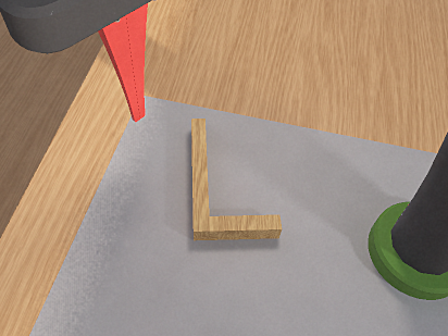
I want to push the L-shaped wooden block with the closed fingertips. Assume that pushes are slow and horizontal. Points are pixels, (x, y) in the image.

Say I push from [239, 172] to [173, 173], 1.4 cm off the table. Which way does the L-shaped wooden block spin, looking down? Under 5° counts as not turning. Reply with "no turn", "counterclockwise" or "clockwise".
counterclockwise
